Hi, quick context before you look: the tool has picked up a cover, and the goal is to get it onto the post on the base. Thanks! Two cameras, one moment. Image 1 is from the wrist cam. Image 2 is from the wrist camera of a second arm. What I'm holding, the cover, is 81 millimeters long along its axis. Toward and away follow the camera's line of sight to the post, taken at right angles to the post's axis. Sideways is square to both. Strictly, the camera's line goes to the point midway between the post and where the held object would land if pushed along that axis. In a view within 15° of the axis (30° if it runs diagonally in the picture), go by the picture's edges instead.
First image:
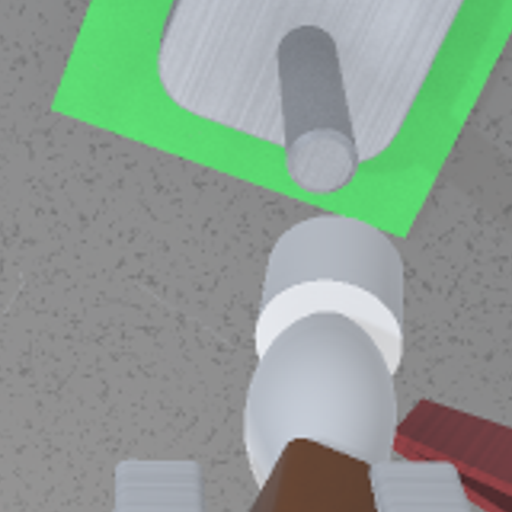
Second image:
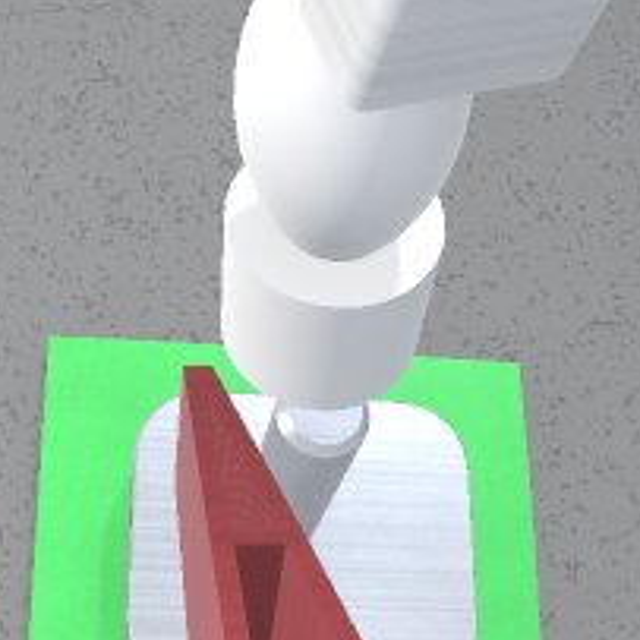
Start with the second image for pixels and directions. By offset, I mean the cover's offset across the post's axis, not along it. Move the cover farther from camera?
Yes

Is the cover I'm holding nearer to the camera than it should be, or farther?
It's nearer than it should be.

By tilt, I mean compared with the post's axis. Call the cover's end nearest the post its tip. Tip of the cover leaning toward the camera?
Yes

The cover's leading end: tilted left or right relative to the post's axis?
Right

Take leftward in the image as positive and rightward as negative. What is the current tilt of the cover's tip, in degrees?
-7°
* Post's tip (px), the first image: x=322, y=164
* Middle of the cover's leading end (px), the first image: x=335, y=273
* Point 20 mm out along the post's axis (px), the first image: x=330, y=219
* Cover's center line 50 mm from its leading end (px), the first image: x=311, y=494
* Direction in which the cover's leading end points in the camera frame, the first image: [0.17, -0.44, 0.88]
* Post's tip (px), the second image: x=325, y=409
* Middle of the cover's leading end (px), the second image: x=319, y=327
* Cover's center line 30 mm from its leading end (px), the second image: x=347, y=130
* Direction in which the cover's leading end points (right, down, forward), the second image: [0.06, 0.46, 0.89]
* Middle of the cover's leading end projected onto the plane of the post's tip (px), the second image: x=282, y=427
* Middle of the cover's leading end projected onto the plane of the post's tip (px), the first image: x=324, y=197

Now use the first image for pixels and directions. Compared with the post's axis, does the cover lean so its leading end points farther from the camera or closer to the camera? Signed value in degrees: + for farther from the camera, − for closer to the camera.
-1

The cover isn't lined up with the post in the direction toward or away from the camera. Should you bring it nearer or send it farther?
Nearer

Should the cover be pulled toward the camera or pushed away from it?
pulled
